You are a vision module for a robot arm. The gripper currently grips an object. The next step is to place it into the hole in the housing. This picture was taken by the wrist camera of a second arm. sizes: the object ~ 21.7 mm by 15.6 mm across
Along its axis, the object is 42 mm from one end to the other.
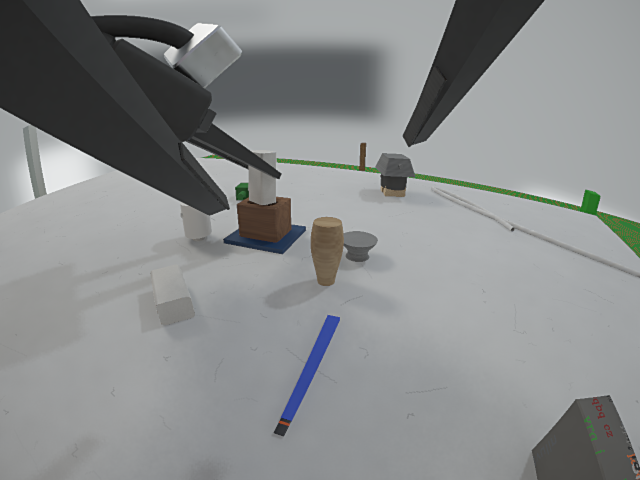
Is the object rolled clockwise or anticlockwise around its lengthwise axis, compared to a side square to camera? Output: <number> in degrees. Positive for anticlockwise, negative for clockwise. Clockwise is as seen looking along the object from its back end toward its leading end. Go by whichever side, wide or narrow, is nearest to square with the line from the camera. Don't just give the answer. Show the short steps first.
Across its leading end, its midline runs from (254, 202) to (269, 199)
Square to the camera, that would run from (253, 201) to (271, 200)
So it's rolled about 34° anticlockwise
=> 34

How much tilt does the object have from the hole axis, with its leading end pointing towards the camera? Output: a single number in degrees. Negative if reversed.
2

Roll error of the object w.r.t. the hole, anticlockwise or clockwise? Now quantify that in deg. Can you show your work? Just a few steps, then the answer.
Across its leading end, its midline runs from (254, 202) to (269, 199)
Matched to the hole, that would run from (257, 203) to (266, 198)
So it's rolled about 26° clockwise
=> 26° clockwise

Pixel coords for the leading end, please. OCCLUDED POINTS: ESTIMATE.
(262, 201)

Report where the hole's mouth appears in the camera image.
(263, 201)

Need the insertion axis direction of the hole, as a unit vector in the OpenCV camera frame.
[-0.01, 0.91, 0.42]

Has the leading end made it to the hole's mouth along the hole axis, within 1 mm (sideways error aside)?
Yes

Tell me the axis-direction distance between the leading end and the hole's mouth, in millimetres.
0.8

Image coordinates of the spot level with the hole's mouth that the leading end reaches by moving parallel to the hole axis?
(262, 202)

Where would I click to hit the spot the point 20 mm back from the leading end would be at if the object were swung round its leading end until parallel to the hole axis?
(261, 178)
